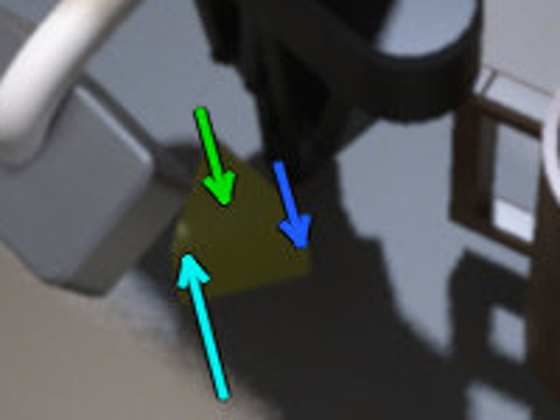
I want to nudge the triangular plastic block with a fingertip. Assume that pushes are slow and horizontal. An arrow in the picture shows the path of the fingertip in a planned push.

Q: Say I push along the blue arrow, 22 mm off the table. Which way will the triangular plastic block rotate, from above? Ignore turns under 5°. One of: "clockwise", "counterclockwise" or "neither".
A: clockwise

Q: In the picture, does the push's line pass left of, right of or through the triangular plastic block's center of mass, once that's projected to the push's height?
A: Right of it

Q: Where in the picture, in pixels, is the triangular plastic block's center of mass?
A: (233, 227)

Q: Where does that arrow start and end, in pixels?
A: From (278, 165) to (301, 242)
